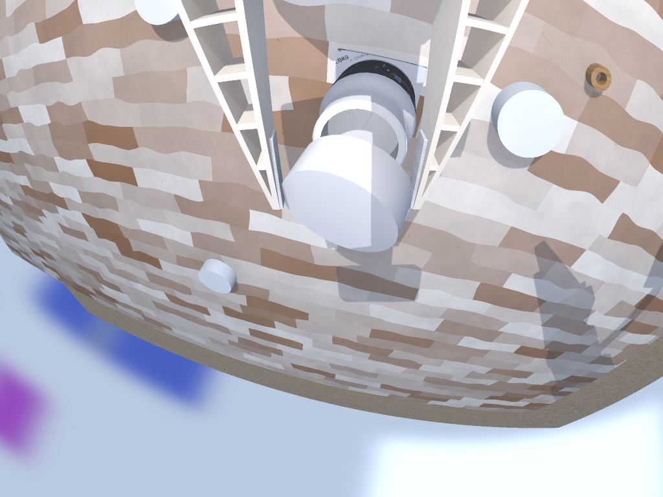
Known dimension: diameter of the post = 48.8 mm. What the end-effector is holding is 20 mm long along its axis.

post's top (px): [358, 145]
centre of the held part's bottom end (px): [355, 180]
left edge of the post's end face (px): [314, 132]
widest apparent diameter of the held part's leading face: 118 px
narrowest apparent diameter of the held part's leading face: 70 px
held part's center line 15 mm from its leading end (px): [342, 206]
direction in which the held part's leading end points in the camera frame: [0.42, -0.82, 0.39]
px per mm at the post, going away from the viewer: 1.7
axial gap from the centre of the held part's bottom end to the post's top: 26.0 mm
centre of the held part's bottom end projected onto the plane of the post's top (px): [363, 153]
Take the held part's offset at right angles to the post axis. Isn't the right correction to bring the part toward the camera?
Yes
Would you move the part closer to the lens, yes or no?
Yes
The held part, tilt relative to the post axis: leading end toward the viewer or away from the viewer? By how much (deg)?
toward, 18°
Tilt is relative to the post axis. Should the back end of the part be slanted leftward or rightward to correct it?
It should be slanted rightward.
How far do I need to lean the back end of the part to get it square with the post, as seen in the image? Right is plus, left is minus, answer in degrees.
9°
